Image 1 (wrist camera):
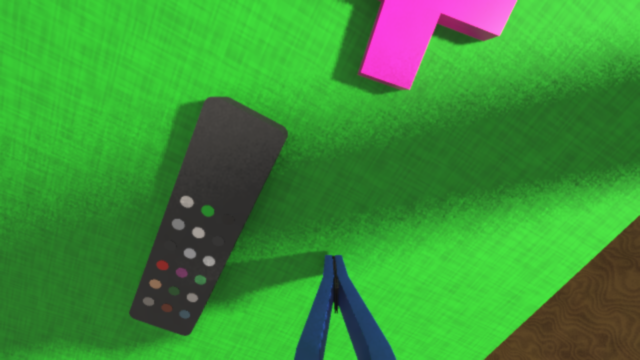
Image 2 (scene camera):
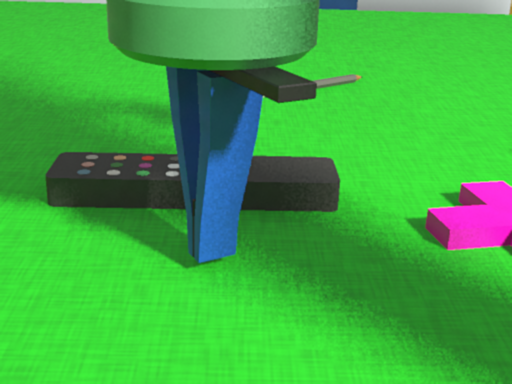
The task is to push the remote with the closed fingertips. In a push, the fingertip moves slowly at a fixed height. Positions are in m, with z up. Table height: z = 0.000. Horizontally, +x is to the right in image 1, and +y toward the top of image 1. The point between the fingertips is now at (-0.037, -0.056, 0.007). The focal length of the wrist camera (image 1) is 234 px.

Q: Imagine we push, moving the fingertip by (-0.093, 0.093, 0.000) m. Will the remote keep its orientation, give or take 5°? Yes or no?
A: No
